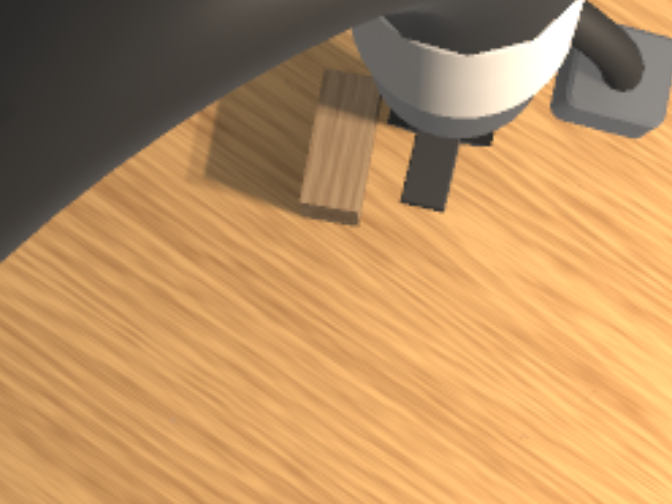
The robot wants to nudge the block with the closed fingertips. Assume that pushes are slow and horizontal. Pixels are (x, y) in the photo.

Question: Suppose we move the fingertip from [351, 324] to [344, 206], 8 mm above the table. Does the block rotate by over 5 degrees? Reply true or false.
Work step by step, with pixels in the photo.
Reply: In the photo, it goes mostly up.
The center of mass is at [341, 148].
The push's line passes through the center of mass.
Pushing up, through the center of mass, slides it with almost no turn.
Answer: false
